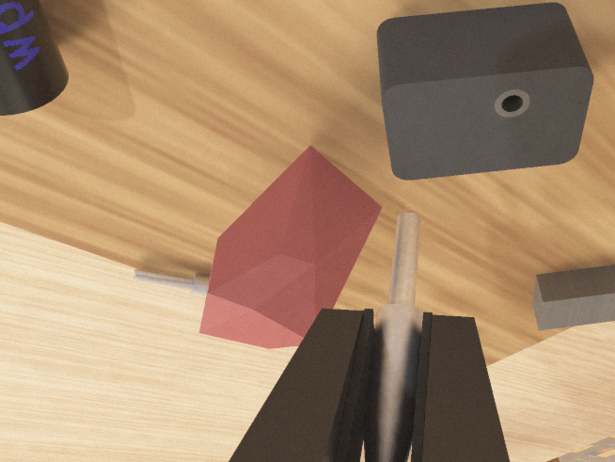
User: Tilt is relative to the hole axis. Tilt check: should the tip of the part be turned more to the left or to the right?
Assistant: left
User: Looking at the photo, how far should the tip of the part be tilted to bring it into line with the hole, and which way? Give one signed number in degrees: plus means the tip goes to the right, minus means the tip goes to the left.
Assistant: -9°
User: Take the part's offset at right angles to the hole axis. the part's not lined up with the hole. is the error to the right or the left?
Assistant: to the left
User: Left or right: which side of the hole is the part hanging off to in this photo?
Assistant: left
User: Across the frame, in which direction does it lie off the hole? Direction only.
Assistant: left
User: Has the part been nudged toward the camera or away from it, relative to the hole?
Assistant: Toward it
